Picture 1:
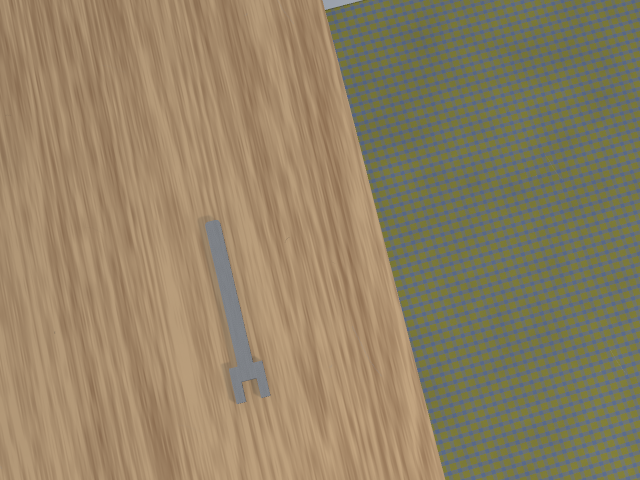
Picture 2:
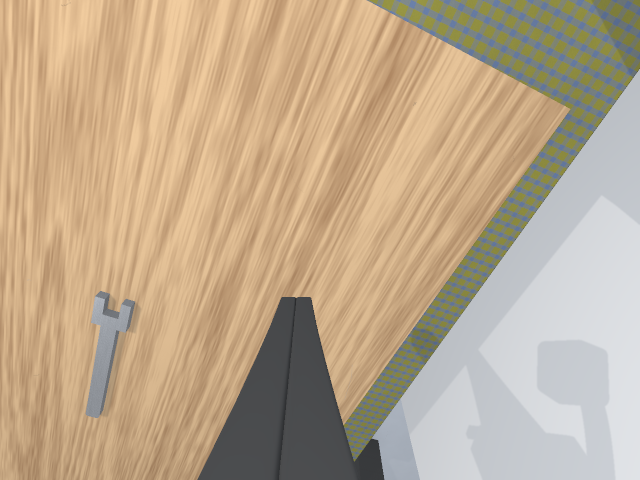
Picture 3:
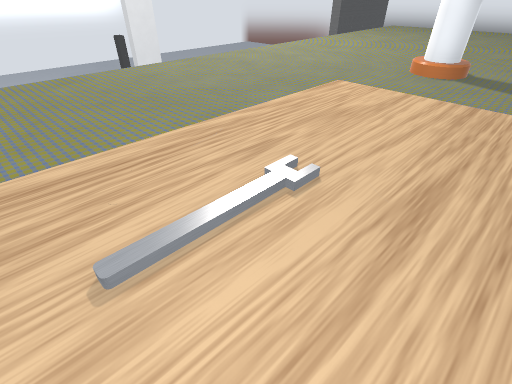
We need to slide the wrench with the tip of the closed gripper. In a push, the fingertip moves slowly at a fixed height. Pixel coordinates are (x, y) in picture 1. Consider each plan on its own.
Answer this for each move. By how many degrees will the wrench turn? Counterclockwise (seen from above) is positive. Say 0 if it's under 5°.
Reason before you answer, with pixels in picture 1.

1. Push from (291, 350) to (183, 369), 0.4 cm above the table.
Center of mass: (234, 317)
Looking along the push, its line passes 3.6 cm left of the center of mass.
Pushing on the left turns it clockwise.
Answer: -44

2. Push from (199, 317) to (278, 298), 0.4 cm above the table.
Center of mass: (234, 317)
Looking along the push, its line passes 0.7 cm left of the center of mass.
Pushing on the left turns it clockwise.
Answer: -36

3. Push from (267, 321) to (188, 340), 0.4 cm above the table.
Center of mass: (234, 317)
Looking along the push, its line passes 1.0 cm left of the center of mass.
Pushing on the left turns it clockwise.
Answer: -34

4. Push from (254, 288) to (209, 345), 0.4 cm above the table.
Center of mass: (234, 317)
Looking along the push, its line passes 0.2 cm right of the center of mass.
The fingertip meets that side 39° from head-on, so it slides along it, and the force ends up right of the center of mass.
That turns it counterclockwise.
Answer: 23

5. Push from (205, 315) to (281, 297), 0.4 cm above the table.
Center of mass: (234, 317)
Looking along the push, its line passes 0.7 cm left of the center of mass.
Pushing on the left turns it clockwise.
Answer: -37

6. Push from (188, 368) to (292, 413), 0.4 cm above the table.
Center of mass: (234, 317)
Looking along the push, its line passes 5.5 cm right of the center of mass.
Pushing on the right turns it counterclockwise.
Answer: 18

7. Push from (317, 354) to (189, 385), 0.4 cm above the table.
Center of mass: (234, 317)
Looking along the push, its line passes 4.7 cm left of the center of mass.
Pushing on the left turns it clockwise.
Answer: -42
